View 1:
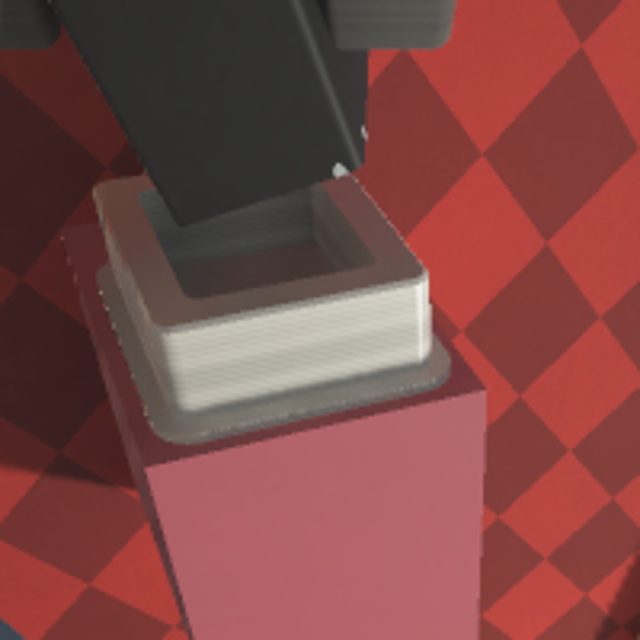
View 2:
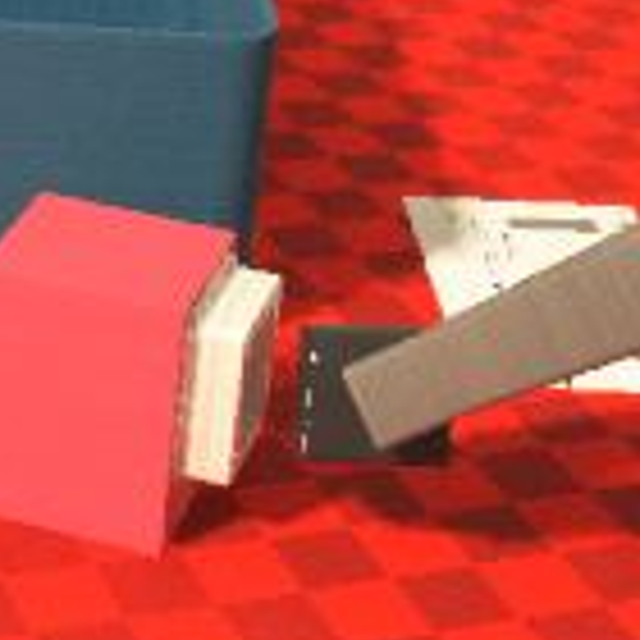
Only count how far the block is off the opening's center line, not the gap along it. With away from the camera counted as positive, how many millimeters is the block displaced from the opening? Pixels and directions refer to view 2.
-3.6 mm

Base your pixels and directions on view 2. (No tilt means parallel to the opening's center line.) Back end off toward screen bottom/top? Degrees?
Toward screen top, 10°

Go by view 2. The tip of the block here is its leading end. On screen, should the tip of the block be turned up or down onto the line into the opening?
up

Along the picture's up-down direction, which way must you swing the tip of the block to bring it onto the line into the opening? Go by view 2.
Upward

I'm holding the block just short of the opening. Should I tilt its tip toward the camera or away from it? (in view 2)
Away from the camera.
